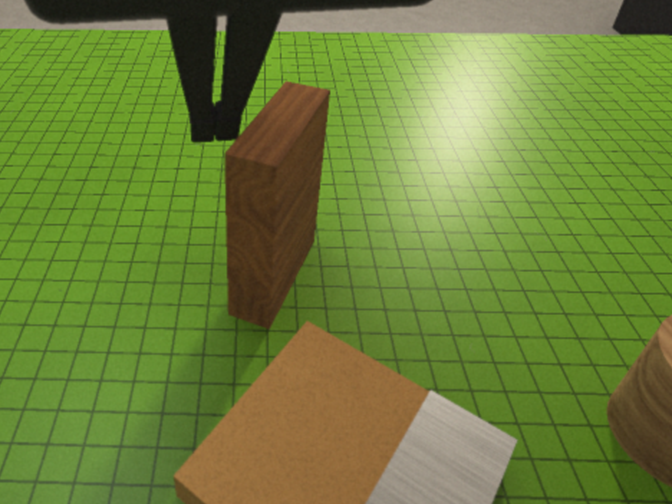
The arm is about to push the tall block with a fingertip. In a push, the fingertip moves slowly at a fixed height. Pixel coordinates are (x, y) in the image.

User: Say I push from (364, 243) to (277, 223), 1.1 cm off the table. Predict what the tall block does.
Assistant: It slides, and turns counterclockwise by about 25° (seen from above).
